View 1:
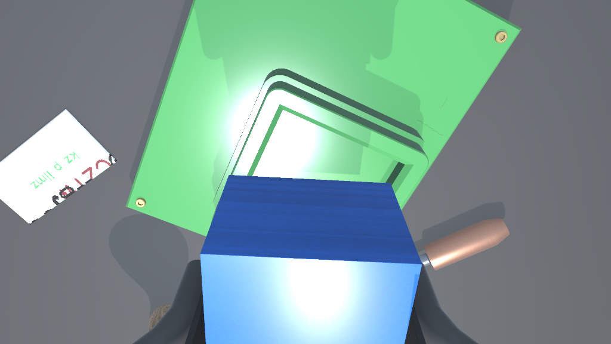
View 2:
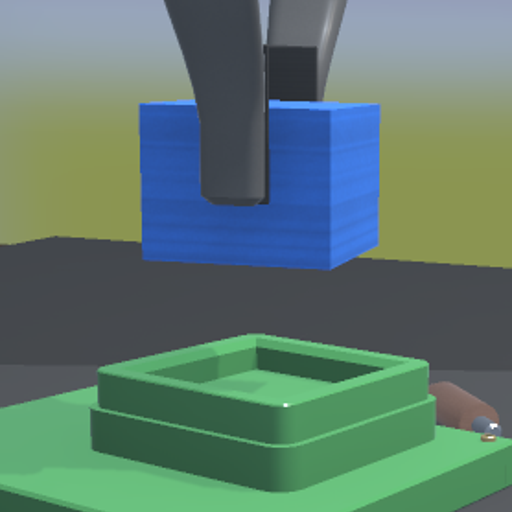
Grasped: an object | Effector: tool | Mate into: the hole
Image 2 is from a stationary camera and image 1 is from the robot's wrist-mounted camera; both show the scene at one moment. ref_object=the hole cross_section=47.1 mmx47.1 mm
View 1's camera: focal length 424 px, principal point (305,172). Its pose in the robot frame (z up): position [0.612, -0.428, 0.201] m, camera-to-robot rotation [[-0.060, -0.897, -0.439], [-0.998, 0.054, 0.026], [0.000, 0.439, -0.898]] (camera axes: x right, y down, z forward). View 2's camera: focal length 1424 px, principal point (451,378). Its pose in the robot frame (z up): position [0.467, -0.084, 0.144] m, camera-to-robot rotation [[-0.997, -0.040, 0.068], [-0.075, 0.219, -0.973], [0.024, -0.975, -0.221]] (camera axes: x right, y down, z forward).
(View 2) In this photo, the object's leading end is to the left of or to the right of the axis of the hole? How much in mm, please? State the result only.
0.0 mm
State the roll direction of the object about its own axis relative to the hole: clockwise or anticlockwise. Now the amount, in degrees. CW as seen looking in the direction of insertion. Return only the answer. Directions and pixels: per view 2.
22 deg anticlockwise
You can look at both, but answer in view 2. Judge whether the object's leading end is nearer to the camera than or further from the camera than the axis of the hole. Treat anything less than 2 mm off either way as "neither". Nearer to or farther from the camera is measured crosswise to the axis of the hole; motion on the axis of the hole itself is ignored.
nearer
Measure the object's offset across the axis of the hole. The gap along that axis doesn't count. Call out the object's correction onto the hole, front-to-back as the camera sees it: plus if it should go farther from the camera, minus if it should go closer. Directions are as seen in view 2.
+4.0 mm
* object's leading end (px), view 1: (305,245)
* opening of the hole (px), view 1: (316,195)
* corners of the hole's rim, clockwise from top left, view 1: (282,111), (406,166), (343,264), (231,221)
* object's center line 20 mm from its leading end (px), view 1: (305,291)
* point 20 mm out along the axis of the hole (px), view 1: (317,225)
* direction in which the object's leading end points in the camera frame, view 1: [0.00, -0.44, 0.90]
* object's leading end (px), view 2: (266,252)
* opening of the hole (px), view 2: (266,365)
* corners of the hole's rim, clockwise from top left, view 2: (130,368), (256,339), (397,362), (279,396)
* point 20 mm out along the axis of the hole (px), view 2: (266,286)
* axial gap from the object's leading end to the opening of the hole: 29.0 mm
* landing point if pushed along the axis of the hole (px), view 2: (266,368)
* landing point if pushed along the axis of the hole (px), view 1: (305,197)
